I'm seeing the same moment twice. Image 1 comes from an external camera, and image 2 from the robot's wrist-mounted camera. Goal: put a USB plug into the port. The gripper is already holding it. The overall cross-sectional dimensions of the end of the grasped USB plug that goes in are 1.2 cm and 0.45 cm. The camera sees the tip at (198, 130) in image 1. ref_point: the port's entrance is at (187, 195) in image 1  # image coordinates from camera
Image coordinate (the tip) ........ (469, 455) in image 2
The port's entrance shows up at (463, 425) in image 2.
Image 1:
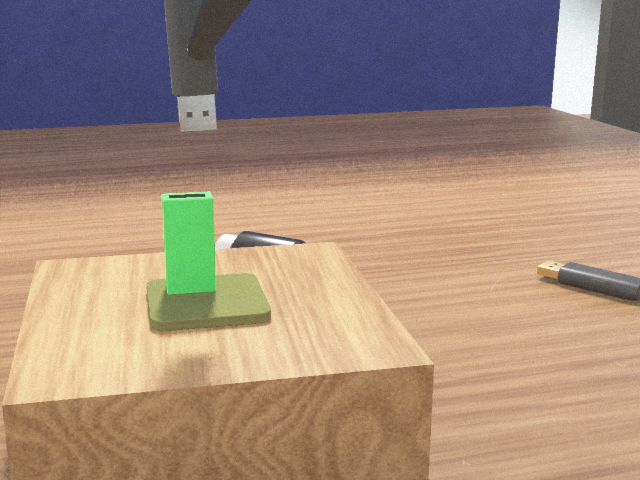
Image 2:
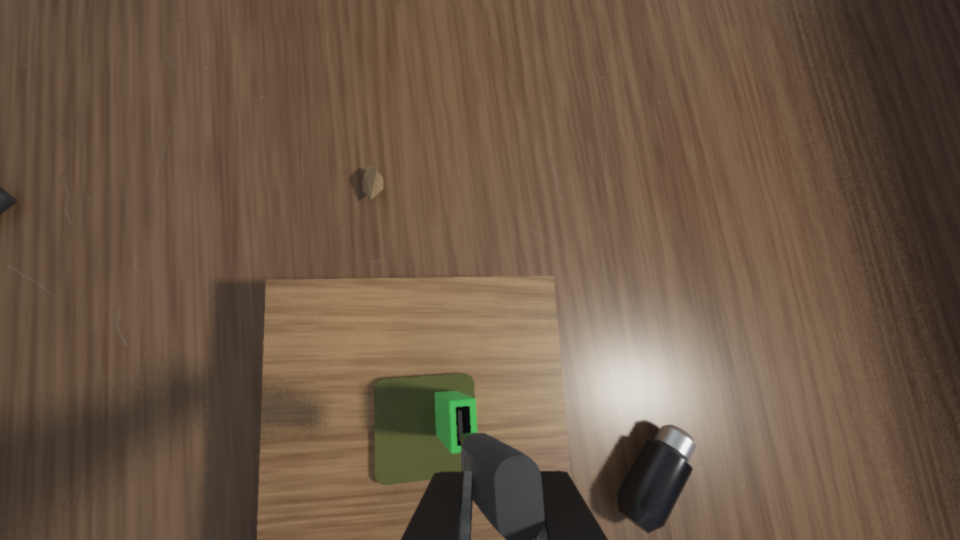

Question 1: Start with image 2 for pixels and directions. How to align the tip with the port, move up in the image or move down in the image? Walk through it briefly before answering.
Tip at (469, 455), port at (463, 425)
Gap along the axis ≈ 23.1 mm
Pushed straight in, it lands at (454, 440)
Its miss has a component of 14.2 px down in the image
Scale that way ≈ 3.2 px/mm
Offset = 14.2 / 3.2 = 4.4 mm
=> Up

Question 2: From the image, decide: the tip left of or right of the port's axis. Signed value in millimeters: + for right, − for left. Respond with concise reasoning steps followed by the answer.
Tip at (469, 455), port at (463, 425)
Gap along the axis ≈ 23.1 mm
Pushed straight in, it lands at (454, 440)
Its miss has a component of 9.1 px left
Scale that way ≈ 2.99 px/mm
Offset = 9.1 / 2.99 = 3.0 mm
=> -3.0
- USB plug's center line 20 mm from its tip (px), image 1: (193, 69)
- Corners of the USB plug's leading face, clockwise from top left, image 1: (179, 130), (215, 127), (217, 129), (180, 132)
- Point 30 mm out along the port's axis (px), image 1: (183, 108)
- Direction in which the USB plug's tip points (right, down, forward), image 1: [0.04, 0.95, 0.32]
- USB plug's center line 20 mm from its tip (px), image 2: (486, 470)
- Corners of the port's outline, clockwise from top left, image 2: (455, 406), (469, 405), (471, 444), (457, 446)
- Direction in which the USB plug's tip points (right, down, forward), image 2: [-0.22, 0.23, 0.95]
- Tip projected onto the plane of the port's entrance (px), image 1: (200, 197)

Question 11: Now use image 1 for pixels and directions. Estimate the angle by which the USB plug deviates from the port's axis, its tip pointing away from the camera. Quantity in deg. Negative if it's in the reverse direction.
1
